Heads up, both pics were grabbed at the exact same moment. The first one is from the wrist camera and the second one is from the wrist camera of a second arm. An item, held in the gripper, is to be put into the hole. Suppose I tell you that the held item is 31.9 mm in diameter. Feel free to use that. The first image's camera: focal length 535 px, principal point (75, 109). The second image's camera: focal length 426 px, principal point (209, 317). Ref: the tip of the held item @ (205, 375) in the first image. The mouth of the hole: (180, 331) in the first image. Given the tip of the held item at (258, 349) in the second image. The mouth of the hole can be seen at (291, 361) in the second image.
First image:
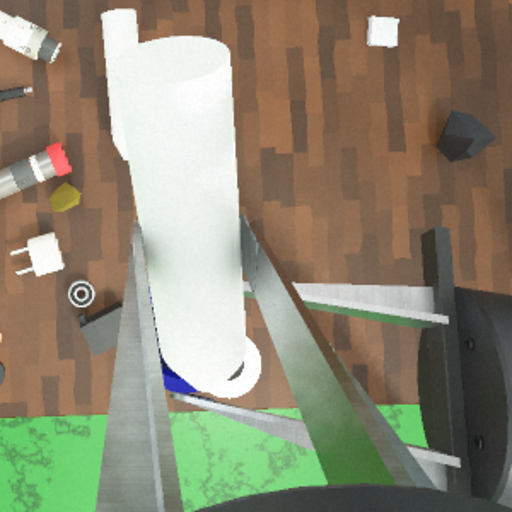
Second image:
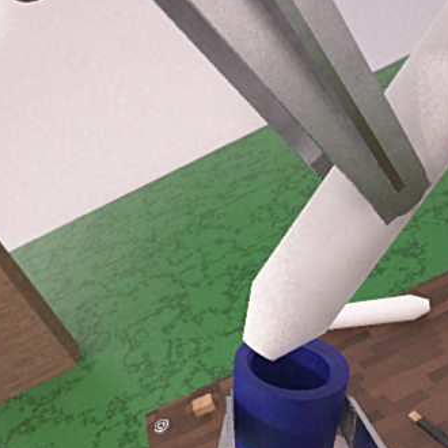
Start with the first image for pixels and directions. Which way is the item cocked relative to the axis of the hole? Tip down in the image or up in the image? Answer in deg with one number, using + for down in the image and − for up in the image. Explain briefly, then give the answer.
Tip at (205, 375)
50 mm back along its center line: (195, 283)
If it were straight, that would be at (236, 377)
The difference has a component of 96.2 px up in the image
At about 3.29 px/mm, that's 96.2 / 3.29 = 29.2 mm
Its rear end leans asin(29.2 / 50) = 36° that way, so its tip points down in the image
=> +36
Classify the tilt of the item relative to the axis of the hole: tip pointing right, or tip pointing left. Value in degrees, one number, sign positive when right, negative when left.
+9
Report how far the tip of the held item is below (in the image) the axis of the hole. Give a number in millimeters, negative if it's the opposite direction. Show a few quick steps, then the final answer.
Tip at (205, 375), hole at (180, 331)
Gap along the axis ≈ 12.5 mm
Pushed straight in, it lands at (200, 375)
Its miss has a component of 43.3 px down in the image
Scale that way ≈ 2.62 px/mm
Offset = 43.3 / 2.62 = 16.5 mm
=> +16.5
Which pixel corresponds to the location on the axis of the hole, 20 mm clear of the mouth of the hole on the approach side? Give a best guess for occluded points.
(188, 328)
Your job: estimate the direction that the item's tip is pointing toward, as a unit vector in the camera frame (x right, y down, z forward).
[0.18, 0.87, 0.46]
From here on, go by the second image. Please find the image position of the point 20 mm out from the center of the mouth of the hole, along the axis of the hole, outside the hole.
(296, 319)
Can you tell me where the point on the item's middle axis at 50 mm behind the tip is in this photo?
(339, 235)
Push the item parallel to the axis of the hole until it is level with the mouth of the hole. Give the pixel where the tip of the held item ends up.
(256, 375)
